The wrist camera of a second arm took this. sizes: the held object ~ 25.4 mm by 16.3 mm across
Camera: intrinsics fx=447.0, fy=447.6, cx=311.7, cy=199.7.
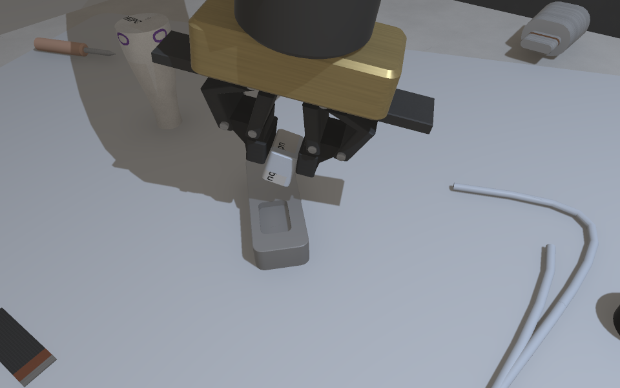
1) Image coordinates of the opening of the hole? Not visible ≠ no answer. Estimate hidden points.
x=274, y=216
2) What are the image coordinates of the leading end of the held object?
x=278, y=171
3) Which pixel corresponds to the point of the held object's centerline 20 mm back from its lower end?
x=288, y=144
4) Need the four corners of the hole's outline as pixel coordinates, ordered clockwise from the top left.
x=257, y=202, x=286, y=199, x=292, y=230, x=261, y=234
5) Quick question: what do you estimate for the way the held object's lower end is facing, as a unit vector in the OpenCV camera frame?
[-0.32, 0.71, 0.63]
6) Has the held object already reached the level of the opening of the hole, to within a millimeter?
No
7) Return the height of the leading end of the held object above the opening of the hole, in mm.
21 mm
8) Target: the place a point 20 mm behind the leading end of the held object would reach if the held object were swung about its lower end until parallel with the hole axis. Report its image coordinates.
x=275, y=143
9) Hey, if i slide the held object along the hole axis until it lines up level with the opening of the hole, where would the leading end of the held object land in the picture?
x=280, y=197
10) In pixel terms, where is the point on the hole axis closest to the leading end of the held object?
x=271, y=190
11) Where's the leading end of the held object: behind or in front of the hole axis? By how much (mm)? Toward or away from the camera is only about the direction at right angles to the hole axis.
Behind, 16 mm
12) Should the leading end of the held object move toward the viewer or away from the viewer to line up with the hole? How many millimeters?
Toward, 16 mm
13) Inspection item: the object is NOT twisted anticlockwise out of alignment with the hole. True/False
True
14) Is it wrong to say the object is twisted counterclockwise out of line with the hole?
Yes
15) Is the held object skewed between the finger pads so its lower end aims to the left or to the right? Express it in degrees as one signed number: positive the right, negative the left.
-8
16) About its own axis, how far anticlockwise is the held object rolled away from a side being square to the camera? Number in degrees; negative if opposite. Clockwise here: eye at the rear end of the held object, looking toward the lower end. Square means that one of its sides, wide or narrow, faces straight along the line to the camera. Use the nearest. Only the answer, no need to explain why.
1
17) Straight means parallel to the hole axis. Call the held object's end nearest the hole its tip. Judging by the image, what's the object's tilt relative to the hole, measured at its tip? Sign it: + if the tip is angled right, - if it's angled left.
-20°
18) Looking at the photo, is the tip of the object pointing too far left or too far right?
It's pointing too far left.
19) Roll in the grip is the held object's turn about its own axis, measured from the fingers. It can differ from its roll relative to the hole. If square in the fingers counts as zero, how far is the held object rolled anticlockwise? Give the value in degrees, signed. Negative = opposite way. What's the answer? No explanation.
4
